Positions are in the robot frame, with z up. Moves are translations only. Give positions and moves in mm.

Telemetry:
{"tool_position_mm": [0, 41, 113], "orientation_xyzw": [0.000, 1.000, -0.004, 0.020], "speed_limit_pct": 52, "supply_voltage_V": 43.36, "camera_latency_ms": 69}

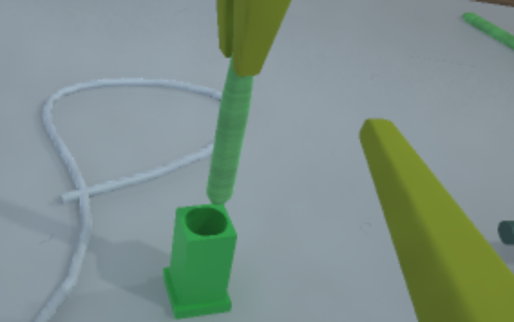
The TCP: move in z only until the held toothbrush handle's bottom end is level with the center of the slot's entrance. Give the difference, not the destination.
[0, 0, -10]
